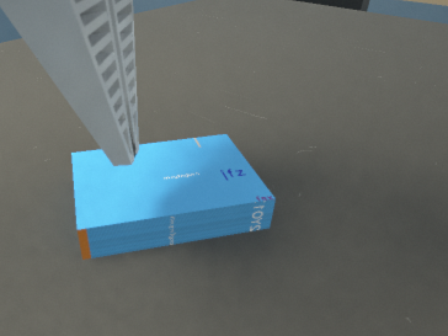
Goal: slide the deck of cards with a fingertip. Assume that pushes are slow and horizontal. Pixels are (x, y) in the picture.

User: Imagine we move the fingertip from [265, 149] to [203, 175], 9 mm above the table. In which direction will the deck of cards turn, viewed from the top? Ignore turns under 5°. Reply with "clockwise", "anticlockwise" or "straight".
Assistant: straight

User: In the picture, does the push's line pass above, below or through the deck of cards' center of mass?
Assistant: Through it

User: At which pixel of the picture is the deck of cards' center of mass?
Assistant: [164, 188]
